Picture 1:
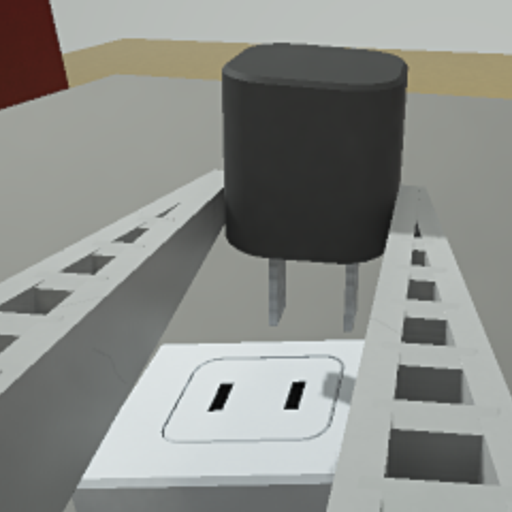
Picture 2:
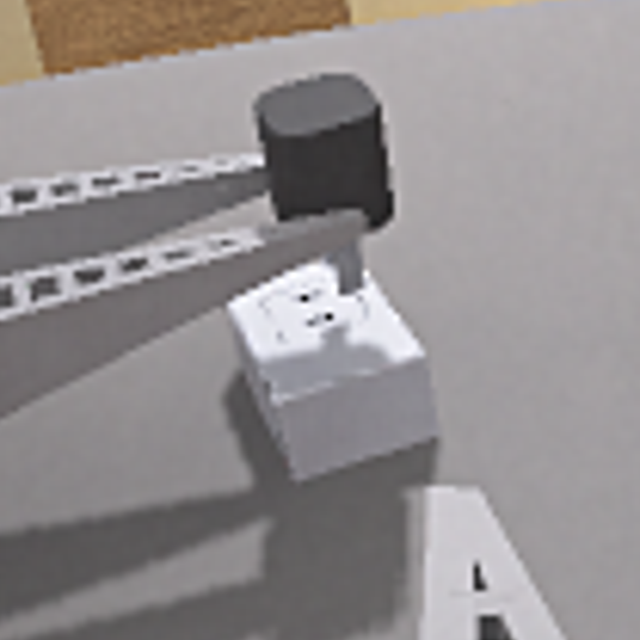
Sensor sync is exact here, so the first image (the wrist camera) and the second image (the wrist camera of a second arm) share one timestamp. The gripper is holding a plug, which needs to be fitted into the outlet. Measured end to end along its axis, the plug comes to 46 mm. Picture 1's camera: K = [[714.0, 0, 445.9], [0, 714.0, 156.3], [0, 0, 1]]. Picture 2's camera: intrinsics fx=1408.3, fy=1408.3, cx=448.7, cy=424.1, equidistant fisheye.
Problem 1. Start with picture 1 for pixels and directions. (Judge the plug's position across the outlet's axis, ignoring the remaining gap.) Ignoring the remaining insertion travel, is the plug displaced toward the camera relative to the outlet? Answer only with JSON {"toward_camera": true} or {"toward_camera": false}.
{"toward_camera": false}
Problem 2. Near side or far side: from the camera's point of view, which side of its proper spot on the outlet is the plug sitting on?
Far side
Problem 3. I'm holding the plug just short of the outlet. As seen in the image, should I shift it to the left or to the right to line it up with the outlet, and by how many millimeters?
To the left, 10.9 mm
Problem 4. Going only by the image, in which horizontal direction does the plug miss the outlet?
Rightward
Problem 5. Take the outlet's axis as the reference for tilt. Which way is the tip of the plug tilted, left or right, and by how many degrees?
Left, 7 degrees
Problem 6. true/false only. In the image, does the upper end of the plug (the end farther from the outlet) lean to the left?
false
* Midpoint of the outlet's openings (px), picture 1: (258,395)
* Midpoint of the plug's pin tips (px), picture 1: (313,320)
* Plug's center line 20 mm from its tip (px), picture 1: (316,216)
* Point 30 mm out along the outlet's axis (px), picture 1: (234,238)
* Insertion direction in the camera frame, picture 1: [0.04, 0.94, 0.35]
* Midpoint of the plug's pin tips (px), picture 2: (344,278)
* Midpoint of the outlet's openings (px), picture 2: (314,307)
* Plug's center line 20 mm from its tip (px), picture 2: (332,204)
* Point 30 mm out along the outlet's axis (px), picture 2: (290,195)
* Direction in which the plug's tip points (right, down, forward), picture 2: [0.09, 0.76, 0.65]
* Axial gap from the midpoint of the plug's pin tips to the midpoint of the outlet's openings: 10.3 mm
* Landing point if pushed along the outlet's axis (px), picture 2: (352,316)
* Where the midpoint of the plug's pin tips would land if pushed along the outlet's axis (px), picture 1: (319,369)
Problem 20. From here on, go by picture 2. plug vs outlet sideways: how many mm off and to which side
8.4 mm, right
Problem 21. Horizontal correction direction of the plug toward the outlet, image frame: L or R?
L
